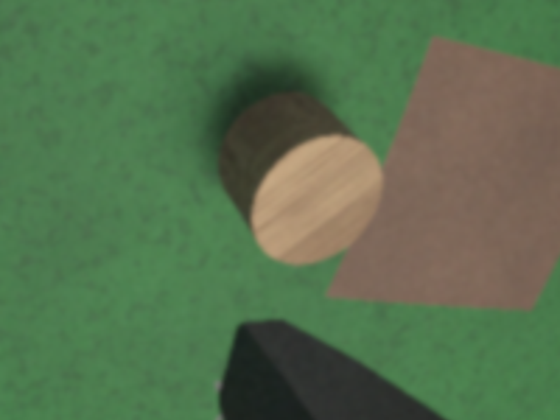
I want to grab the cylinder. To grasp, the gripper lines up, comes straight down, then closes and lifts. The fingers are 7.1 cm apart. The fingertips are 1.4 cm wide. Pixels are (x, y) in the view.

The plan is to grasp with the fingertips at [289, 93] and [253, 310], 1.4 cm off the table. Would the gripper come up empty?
No
